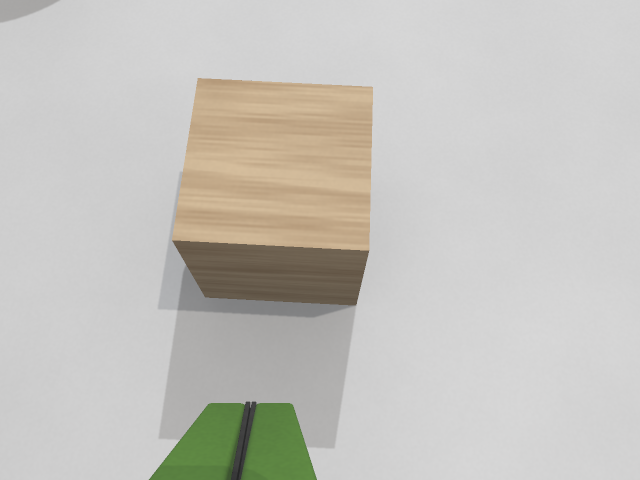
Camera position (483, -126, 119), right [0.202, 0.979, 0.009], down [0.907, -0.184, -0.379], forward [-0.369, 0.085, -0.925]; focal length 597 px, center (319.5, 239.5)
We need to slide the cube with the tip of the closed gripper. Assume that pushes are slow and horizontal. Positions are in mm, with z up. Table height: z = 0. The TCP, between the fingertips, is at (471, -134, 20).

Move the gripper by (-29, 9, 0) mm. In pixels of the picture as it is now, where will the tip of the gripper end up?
(274, 240)

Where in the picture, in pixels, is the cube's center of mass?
(282, 200)

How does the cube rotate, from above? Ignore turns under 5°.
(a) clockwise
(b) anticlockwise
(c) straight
c
